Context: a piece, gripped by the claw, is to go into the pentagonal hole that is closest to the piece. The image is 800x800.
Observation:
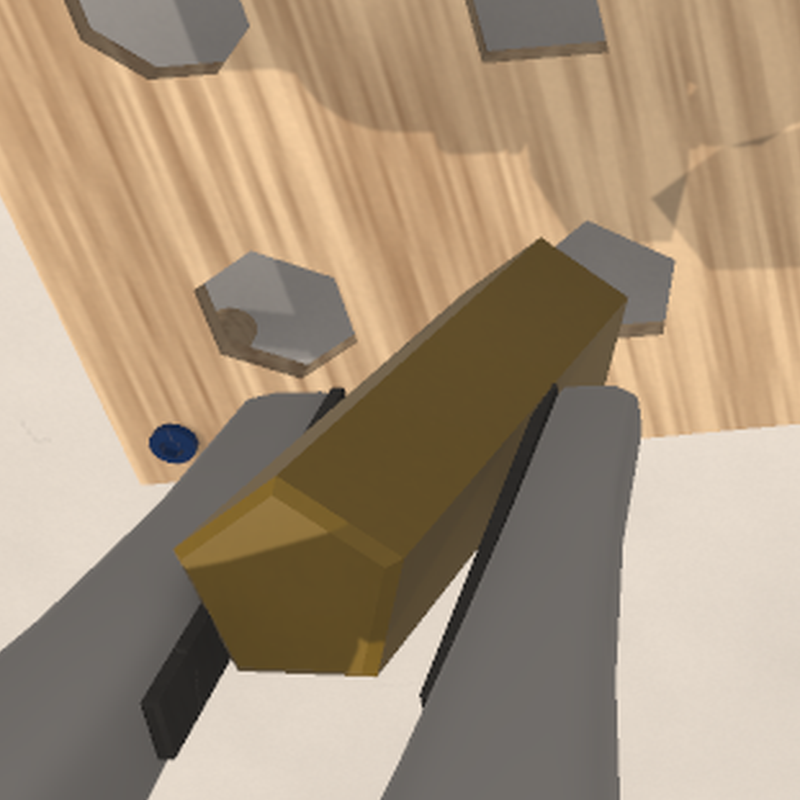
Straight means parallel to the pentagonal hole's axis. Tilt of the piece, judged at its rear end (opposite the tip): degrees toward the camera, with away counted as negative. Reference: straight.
12°
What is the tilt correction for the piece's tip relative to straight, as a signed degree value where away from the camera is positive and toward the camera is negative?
-12°
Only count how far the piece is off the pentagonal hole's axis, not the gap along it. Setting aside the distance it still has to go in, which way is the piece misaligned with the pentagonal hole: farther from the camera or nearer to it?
Nearer
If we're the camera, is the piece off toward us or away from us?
toward us
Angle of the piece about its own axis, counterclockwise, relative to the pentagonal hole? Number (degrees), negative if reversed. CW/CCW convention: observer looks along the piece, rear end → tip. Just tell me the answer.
-4
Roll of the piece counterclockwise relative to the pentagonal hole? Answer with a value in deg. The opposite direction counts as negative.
-4
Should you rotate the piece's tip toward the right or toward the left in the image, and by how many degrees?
Toward the left, 13°
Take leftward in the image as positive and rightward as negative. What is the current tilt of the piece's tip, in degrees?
-13°
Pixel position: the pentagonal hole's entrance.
(603, 287)
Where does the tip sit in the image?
(551, 317)
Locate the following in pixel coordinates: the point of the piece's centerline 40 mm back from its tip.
(350, 527)
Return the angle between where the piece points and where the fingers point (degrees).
11°
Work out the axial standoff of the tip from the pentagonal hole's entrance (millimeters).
19 mm
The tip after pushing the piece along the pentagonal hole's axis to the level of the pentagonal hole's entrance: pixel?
(581, 203)
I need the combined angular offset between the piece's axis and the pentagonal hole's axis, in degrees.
17°
